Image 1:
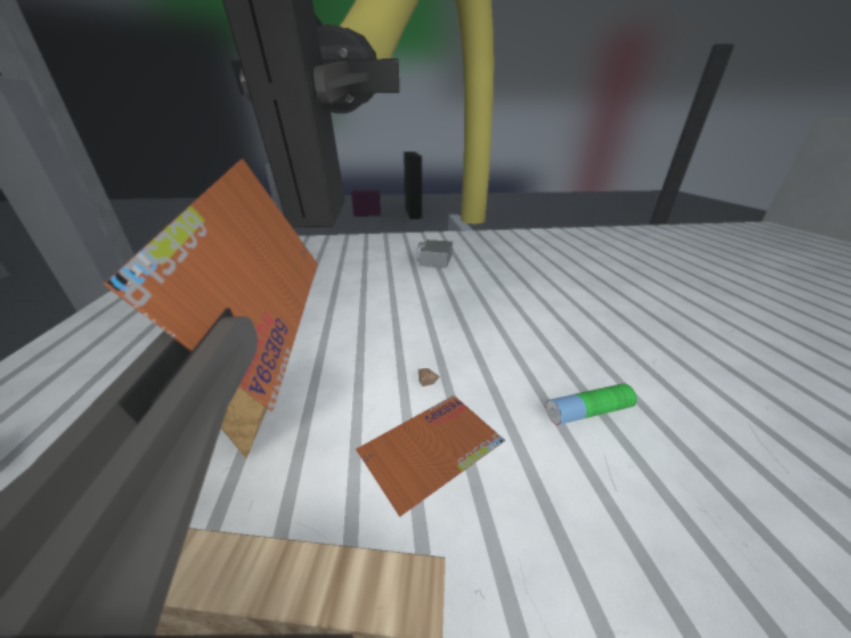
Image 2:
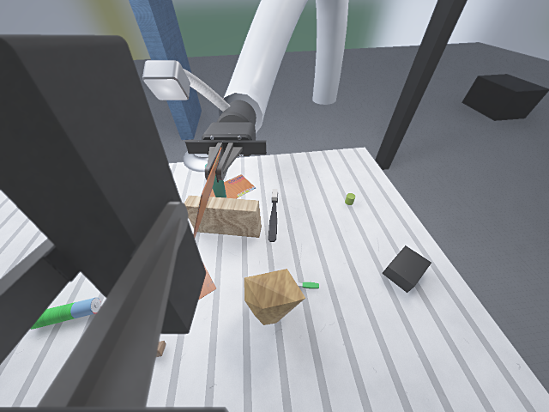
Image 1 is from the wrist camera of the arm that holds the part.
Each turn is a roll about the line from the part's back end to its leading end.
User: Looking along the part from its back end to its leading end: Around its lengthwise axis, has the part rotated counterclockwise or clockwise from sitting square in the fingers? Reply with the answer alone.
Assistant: counterclockwise
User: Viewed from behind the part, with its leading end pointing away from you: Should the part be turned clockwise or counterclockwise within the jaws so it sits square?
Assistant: clockwise
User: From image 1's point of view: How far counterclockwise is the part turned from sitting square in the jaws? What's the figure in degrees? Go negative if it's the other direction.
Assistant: 20
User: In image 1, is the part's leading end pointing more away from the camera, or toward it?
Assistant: away
